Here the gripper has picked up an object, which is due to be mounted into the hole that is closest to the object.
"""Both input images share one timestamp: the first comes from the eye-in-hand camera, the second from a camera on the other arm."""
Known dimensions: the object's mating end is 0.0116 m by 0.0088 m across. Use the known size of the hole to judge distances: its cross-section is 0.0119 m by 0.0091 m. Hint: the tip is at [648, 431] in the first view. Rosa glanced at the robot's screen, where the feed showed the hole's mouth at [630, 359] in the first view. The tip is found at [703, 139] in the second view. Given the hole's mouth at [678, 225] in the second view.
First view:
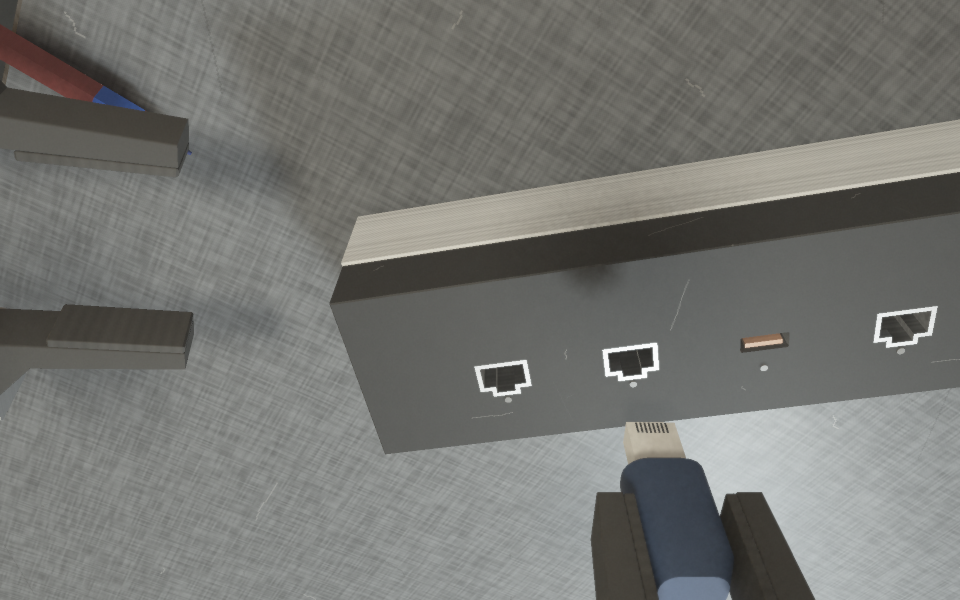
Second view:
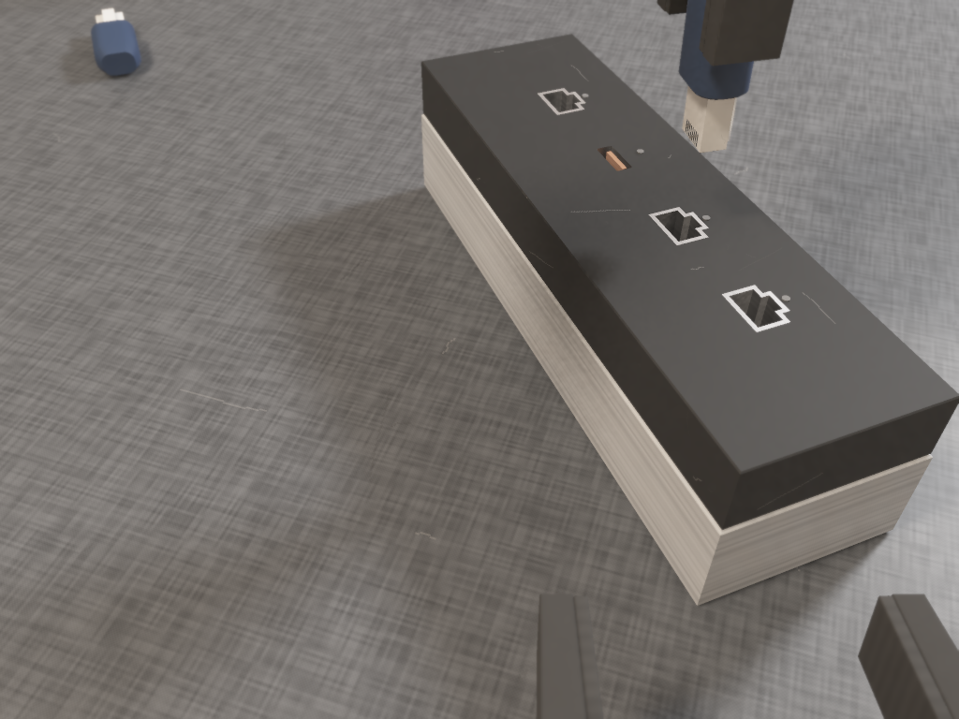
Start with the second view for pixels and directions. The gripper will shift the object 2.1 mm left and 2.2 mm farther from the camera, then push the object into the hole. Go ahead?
No. That move goes the wrong way. Swing the object's back end 2 degrees right, pivoting on its tip. Twist it 11 degrees counterclockwise, as seen from its back end. Move the object 2.1 mm left and 2.2 mm closer to the camera. Then guide it straight in.
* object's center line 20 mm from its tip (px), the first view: [665, 494]
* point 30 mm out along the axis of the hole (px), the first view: [649, 439]
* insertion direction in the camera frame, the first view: [0.03, -0.56, 0.83]
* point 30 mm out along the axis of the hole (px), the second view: [698, 122]
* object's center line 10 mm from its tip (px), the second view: [709, 101]
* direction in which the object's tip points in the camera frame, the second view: [0.03, 0.73, 0.69]
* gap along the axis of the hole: 24.4 mm
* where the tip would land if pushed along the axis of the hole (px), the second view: [686, 222]
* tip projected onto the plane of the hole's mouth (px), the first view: [633, 368]

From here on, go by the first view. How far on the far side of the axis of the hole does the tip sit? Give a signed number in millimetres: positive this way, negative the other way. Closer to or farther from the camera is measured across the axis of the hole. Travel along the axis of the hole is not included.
3.0

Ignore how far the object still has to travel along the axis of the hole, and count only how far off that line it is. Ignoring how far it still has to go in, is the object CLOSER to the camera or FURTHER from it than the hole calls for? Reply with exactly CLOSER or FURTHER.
FURTHER
